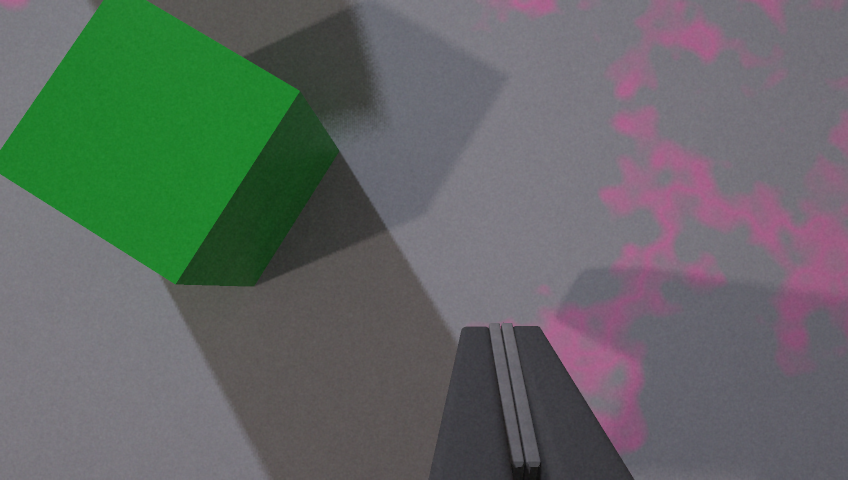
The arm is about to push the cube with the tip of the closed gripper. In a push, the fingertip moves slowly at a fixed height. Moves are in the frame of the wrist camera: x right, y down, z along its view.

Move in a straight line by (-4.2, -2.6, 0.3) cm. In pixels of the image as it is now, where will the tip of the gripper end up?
(228, 176)

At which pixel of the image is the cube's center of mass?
(195, 157)

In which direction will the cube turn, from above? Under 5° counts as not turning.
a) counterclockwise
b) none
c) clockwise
b

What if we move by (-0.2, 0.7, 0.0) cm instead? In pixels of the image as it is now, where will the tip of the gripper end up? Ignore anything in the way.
(484, 392)
